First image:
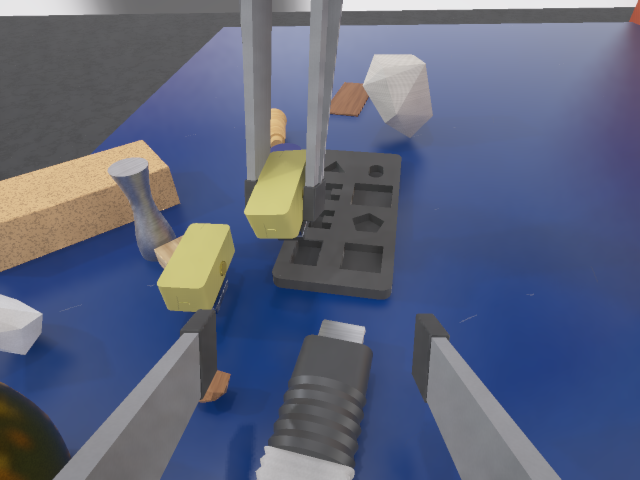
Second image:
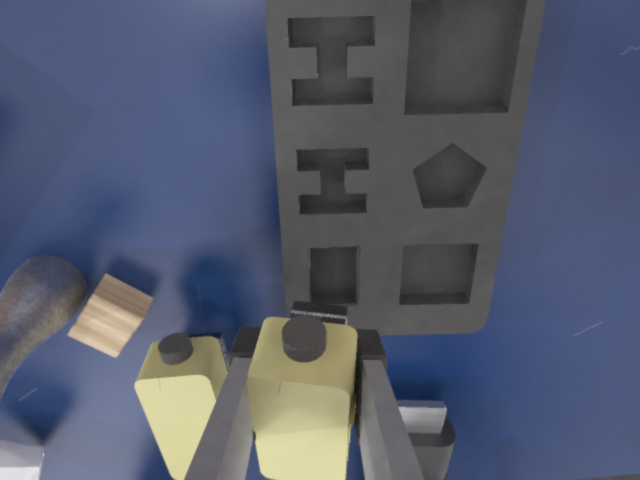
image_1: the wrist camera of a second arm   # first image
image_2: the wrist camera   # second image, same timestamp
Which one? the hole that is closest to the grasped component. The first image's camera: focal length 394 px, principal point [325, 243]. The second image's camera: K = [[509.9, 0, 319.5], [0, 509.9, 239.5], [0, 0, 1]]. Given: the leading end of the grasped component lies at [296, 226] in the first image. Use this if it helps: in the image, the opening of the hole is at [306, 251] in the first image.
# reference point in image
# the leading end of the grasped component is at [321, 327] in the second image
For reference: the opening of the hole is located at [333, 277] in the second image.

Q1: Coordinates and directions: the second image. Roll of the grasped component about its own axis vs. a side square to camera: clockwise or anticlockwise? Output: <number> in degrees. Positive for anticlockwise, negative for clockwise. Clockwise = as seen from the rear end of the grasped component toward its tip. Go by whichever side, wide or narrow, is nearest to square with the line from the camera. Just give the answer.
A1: 7
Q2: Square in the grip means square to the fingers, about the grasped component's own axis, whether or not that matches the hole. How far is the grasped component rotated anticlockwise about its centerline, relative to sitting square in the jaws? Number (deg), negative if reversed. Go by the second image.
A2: 2
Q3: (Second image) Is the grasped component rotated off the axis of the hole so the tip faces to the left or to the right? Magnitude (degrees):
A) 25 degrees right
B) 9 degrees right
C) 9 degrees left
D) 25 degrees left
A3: B
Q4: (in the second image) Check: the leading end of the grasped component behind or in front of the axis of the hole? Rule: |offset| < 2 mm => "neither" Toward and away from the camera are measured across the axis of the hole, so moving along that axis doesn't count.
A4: Behind
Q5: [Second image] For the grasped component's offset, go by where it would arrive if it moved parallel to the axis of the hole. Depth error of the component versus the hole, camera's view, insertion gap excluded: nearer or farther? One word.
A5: farther
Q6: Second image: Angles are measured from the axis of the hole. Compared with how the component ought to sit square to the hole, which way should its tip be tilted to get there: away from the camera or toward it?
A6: Away from the camera
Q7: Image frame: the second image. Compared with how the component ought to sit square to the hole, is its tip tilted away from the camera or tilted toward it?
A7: Toward it
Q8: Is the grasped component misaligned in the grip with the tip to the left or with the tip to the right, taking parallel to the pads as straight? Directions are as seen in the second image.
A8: Right
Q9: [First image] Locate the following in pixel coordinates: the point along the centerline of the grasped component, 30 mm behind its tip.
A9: [282, 192]
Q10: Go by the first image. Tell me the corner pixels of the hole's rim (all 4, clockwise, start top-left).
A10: [298, 238], [322, 240], [315, 265], [289, 262]
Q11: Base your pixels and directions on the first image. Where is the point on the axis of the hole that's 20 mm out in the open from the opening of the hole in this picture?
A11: [305, 228]
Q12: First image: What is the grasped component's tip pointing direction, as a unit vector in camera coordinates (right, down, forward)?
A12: [0.21, 0.64, 0.74]
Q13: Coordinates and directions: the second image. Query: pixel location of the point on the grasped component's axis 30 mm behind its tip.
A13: [305, 408]
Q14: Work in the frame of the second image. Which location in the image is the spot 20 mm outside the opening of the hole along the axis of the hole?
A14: [335, 311]
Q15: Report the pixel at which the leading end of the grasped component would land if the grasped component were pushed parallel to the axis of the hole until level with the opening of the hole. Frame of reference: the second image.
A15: [320, 285]
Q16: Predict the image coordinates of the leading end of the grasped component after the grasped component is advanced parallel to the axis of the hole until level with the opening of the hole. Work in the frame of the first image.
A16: [298, 254]
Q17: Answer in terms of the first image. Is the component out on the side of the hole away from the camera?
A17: No
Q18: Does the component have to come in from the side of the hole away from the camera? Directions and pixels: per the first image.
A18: No
